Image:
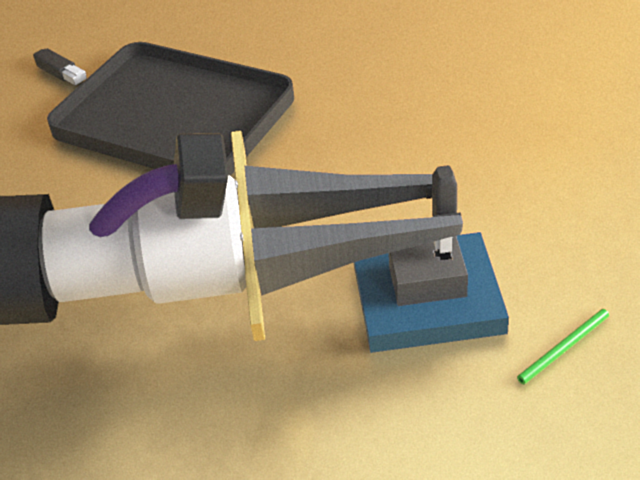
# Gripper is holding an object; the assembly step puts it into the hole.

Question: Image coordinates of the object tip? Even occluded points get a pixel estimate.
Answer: (444, 245)

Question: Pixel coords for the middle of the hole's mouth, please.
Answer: (444, 252)

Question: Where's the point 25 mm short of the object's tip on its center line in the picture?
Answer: (444, 213)

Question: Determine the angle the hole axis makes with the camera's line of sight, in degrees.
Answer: 46

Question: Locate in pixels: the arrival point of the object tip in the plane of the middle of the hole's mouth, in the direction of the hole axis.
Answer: (444, 252)
